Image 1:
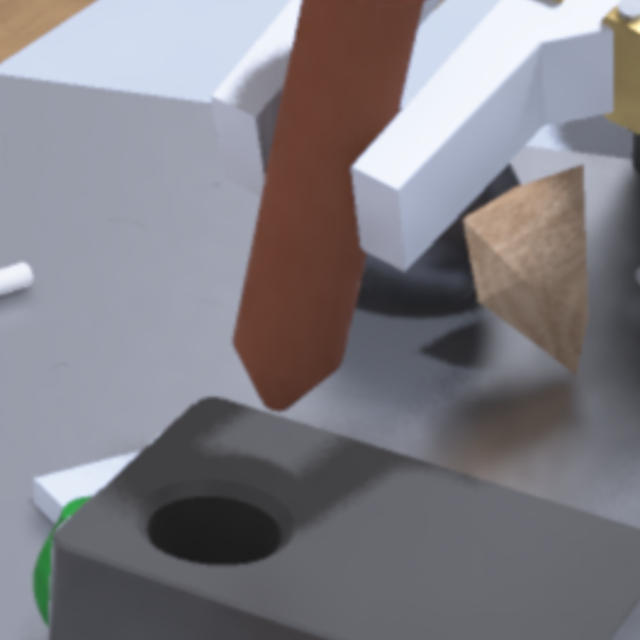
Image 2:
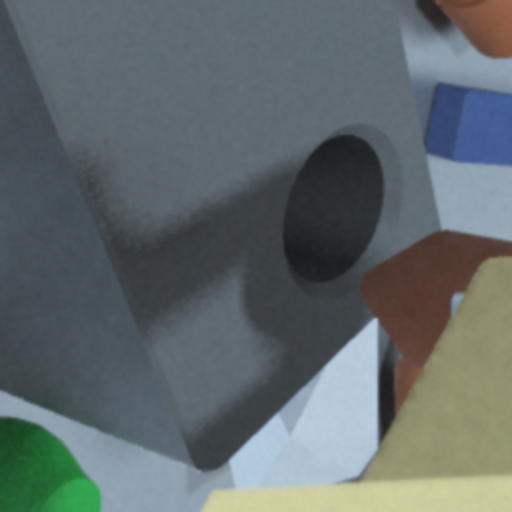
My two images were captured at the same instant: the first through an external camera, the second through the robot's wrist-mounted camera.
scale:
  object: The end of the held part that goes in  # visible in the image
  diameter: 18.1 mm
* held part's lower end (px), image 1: (276, 403)
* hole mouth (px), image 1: (214, 521)
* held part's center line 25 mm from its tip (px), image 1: (303, 273)
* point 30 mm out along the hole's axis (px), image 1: (227, 359)
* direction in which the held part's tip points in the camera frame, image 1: [-0.16, 0.82, 0.55]
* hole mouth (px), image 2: (346, 212)
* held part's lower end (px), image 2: (371, 285)
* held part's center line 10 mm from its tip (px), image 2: (433, 298)
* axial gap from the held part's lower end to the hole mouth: 16 mm
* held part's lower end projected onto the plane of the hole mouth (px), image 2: (275, 254)
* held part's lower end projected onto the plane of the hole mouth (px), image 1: (268, 487)

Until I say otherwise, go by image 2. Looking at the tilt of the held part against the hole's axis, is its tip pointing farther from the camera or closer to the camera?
farther

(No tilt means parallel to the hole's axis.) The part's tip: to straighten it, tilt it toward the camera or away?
Toward, by 5°.

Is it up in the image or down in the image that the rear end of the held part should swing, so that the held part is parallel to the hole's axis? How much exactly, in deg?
5 degrees down

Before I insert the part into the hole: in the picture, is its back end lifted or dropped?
Lifted

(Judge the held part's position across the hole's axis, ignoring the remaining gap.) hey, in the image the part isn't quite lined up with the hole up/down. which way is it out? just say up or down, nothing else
down

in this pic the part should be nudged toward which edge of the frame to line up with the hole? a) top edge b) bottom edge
a

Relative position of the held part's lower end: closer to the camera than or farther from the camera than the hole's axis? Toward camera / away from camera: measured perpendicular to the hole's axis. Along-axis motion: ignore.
closer

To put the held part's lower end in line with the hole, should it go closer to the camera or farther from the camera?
farther

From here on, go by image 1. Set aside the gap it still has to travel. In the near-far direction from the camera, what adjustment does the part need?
Move it nearer the camera.

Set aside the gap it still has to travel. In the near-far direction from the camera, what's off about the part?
It's too far from the camera.

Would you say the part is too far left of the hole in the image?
No
